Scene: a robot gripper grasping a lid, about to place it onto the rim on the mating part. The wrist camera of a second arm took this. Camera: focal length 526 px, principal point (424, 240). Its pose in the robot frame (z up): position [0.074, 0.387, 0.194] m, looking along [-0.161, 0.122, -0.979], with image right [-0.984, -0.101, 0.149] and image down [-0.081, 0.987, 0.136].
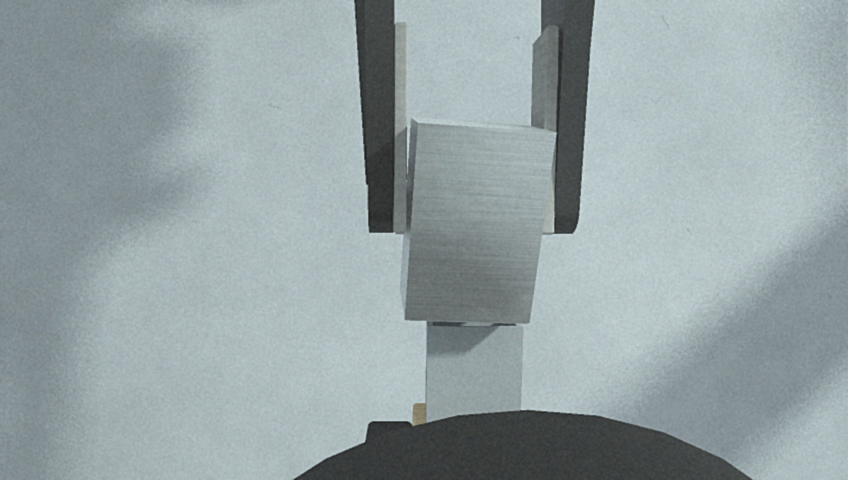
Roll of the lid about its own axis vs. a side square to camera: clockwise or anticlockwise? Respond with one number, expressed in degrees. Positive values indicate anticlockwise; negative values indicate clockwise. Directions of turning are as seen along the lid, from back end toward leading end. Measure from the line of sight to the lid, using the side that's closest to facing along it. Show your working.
Across its leading end, its midline runs from (401, 303) to (517, 307)
Square to the camera, that would run from (402, 299) to (520, 312)
So it's rolled about 12° anticlockwise
Answer: 12

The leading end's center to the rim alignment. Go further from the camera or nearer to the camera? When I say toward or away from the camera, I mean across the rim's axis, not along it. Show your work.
Leading end at (460, 305), rim at (472, 319)
Gap along the axis ≈ 3.7 mm
Pushed straight on, it lands at (460, 325)
Its miss has a component of 7.1 px nearer to the camera
Scale that way ≈ 1.45 px/mm
Offset = 7.1 / 1.45 = 4.9 mm
Answer: further

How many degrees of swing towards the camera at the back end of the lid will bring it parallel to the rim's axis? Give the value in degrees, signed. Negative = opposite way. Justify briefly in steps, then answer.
If it were straight, the lid would be seen about 76° from end-on
It's seen about 67° from end-on
Its back end leans 76 - 67 = 9° nearer to the camera, so its leading end points further from the camera
Answer: -9

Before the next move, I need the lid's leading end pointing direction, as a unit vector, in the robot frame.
[-0.05, 0.99, -0.15]

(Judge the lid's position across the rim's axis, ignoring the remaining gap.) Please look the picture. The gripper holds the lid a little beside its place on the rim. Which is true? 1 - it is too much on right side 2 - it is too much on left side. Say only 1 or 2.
2

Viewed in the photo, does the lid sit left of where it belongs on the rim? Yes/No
Yes

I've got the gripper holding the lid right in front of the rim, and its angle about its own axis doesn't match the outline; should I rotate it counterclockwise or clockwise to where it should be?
Rotate it 5° clockwise.

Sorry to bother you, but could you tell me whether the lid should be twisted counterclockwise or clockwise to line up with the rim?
Clockwise

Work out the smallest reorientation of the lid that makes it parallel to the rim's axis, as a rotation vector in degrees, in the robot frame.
[10, 1, 2]

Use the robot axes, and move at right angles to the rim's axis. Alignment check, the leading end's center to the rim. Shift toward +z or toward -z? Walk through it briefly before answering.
Move to the right ≈ 2.2 mm, along [-0.97, -0.09, 0.23]
Move further from the camera ≈ 4.9 mm, along [-0.23, 0.00, -0.97]
z: 2.2 × 0.23 + 4.9 × -0.97 = -4.2 mm
Answer: -z

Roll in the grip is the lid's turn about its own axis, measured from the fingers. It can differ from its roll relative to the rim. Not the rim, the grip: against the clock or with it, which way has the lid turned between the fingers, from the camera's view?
against

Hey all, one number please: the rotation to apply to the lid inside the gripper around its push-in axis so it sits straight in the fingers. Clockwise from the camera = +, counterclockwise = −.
3°

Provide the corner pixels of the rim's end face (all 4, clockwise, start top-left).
(426, 312), (512, 312), (523, 327), (427, 326)

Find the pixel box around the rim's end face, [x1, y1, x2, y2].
[426, 312, 523, 327]

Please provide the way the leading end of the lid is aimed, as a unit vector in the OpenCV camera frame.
[-0.07, 0.96, 0.27]

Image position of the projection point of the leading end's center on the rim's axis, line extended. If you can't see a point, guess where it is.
(472, 299)

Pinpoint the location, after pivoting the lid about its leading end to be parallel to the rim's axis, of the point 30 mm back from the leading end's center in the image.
(463, 135)
